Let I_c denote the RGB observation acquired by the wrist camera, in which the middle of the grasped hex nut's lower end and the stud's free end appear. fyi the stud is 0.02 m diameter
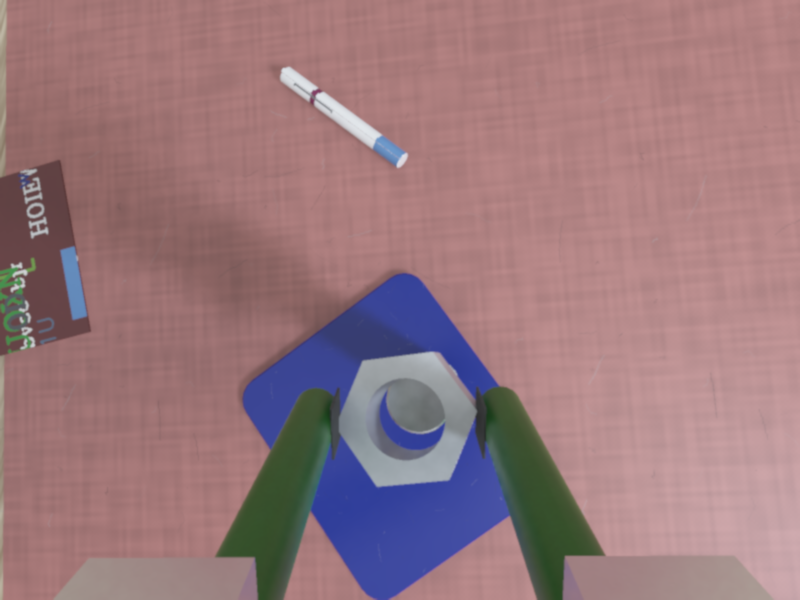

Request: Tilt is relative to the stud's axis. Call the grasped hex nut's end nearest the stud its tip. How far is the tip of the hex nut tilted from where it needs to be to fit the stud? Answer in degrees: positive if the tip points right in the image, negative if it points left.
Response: +3°
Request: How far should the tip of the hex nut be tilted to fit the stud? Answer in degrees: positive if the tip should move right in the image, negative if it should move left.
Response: -3°
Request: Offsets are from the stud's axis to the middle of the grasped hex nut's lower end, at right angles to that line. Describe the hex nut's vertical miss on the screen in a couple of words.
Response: Too far down
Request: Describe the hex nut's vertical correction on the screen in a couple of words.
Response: Move it up
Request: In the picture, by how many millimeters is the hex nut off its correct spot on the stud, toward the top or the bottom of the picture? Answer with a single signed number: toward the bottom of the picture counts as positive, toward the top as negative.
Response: +3.4 mm
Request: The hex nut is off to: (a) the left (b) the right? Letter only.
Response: a
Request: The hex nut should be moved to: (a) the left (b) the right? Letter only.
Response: b
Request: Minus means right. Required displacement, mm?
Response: -0.9 mm
